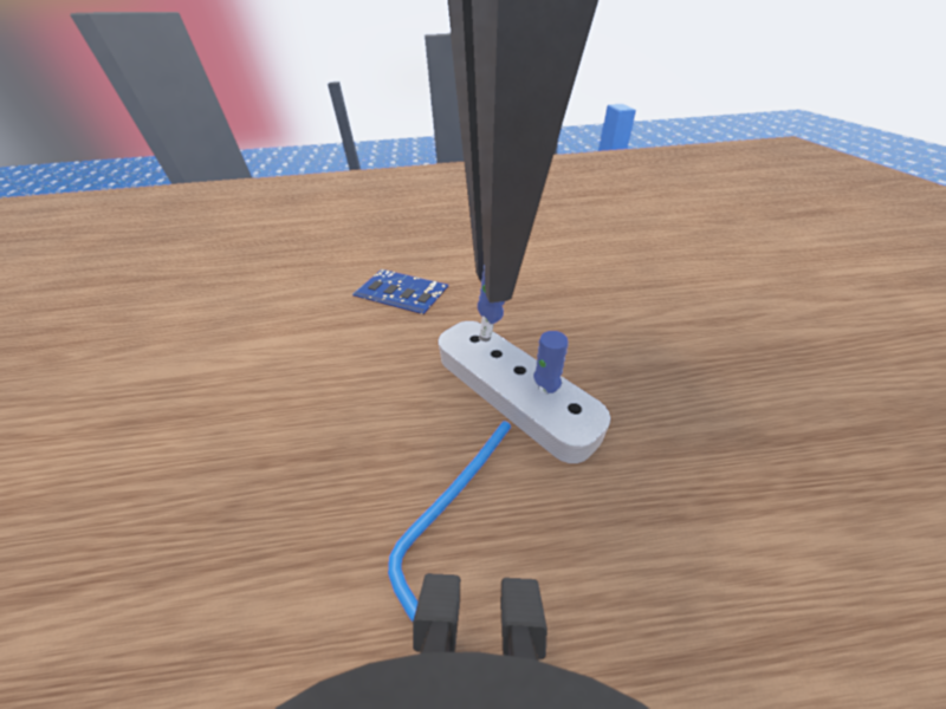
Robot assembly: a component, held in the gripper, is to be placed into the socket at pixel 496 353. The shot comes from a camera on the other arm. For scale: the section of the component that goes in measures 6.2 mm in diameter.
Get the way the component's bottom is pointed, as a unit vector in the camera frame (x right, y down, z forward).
[-0.10, 0.66, 0.75]

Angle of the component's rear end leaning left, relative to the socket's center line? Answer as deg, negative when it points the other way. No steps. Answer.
-8

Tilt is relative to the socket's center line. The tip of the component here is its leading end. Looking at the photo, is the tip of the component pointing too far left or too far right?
It's pointing too far left.

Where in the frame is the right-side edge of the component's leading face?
(490, 338)

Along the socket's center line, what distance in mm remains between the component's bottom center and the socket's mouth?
10 mm

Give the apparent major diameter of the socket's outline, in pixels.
13 px

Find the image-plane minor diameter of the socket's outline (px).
9 px

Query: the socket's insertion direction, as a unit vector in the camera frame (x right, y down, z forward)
[0.04, 0.71, 0.70]

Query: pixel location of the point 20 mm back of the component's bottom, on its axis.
(490, 309)

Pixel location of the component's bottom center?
(484, 338)

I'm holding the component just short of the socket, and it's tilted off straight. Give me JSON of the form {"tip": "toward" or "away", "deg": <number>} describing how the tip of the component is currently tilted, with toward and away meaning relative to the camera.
{"tip": "away", "deg": 4}

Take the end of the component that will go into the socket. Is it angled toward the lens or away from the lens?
Away from the lens

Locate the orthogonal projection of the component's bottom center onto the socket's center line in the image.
(496, 339)

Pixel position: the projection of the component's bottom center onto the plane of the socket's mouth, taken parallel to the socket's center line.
(485, 352)

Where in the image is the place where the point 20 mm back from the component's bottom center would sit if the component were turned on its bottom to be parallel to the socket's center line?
(484, 307)

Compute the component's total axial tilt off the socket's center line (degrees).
9°
